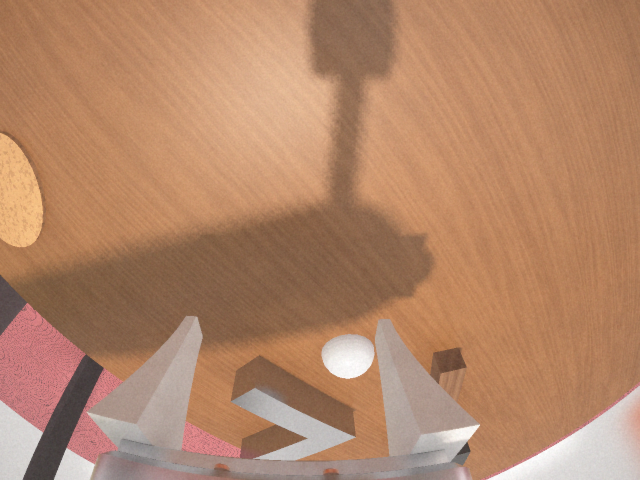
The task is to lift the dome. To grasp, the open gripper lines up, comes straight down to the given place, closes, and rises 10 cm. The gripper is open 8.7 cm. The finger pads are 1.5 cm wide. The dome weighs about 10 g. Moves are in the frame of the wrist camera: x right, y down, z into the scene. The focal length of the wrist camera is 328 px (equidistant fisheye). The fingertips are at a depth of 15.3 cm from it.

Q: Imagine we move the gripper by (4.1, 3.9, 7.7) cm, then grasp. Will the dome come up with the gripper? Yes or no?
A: Yes

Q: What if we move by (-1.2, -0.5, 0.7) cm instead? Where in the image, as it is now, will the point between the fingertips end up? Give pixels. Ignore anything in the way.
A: (264, 316)

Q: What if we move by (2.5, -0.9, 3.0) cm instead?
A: (336, 300)

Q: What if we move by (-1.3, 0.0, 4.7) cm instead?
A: (274, 309)

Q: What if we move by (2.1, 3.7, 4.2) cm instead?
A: (327, 367)
